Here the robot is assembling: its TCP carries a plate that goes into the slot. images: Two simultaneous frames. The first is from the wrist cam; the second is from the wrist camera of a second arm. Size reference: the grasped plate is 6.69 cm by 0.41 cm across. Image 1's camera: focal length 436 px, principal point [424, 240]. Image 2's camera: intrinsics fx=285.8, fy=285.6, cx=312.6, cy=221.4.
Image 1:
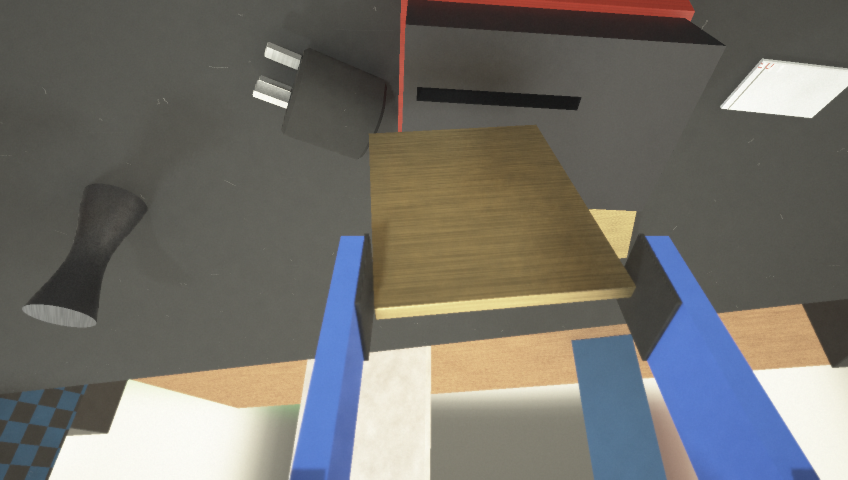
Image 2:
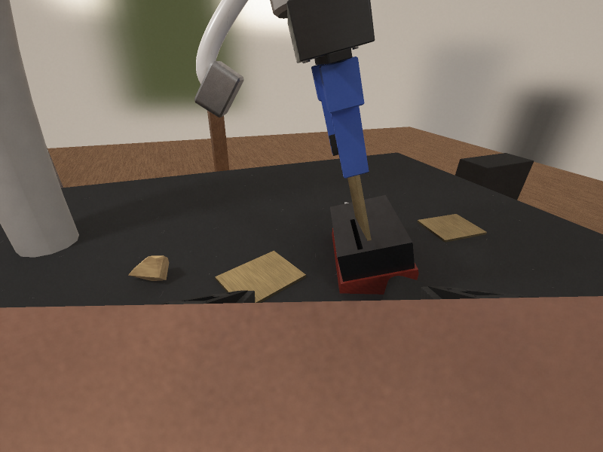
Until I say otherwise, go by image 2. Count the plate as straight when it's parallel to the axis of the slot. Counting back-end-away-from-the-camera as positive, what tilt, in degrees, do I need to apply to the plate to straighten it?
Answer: -6 degrees

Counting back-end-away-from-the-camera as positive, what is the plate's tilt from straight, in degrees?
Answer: 6 degrees

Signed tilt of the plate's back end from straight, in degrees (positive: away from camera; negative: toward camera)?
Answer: +6°

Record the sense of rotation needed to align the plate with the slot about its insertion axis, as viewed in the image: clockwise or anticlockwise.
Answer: clockwise

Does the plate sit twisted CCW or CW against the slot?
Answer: It sits twisted 4° CCW.

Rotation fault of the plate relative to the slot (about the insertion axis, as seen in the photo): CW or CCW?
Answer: CCW

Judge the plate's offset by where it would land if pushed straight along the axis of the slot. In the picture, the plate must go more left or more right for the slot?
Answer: More left

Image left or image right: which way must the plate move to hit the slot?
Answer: Image left

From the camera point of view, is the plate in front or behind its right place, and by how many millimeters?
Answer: In front, 18.7 mm

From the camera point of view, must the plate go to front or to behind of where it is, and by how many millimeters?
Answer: To behind, 18.7 mm
